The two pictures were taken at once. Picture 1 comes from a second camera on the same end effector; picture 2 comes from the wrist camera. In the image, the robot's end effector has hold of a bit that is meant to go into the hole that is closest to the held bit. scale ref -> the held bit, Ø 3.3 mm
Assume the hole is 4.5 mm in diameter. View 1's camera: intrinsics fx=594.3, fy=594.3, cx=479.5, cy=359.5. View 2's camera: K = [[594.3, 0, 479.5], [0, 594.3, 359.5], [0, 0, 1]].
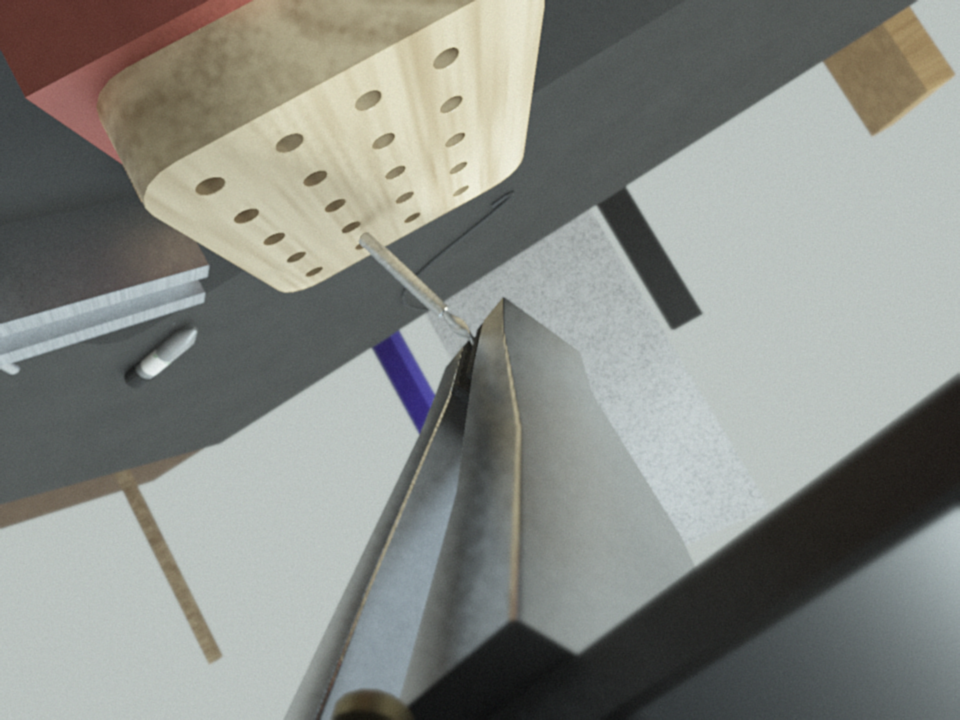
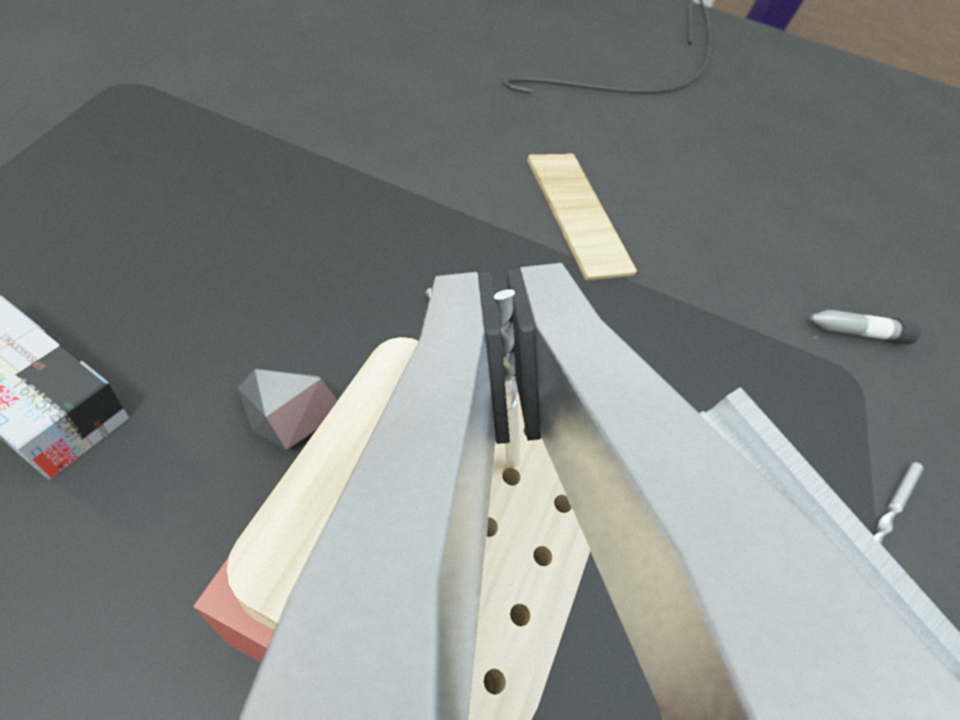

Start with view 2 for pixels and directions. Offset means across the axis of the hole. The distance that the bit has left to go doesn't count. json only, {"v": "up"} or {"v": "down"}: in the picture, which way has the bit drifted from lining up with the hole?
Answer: {"v": "up"}
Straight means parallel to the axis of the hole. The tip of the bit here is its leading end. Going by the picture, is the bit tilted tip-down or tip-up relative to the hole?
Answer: tip-down
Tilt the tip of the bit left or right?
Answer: Left
